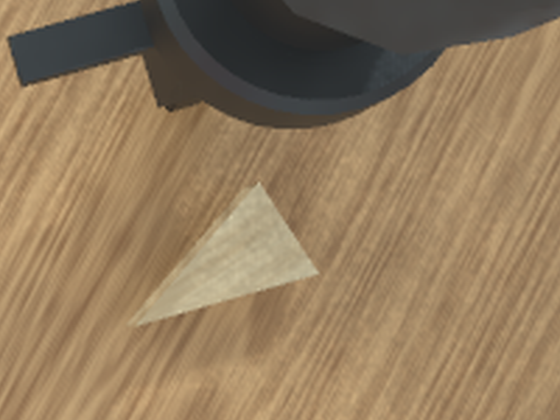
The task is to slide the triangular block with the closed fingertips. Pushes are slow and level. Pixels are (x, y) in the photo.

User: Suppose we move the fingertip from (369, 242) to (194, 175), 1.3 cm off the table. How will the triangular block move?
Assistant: It slides, and turns counterclockwise by about 35° (seen from above).
